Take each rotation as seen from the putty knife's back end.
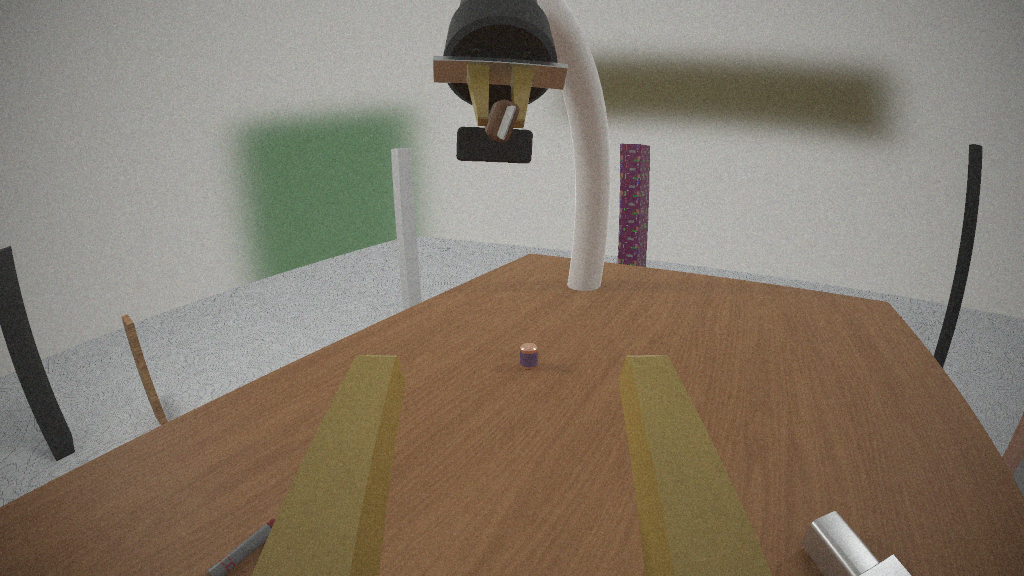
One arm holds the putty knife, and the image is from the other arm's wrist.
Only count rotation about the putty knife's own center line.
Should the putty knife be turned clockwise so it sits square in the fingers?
Yes

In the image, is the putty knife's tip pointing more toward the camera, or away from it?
Toward
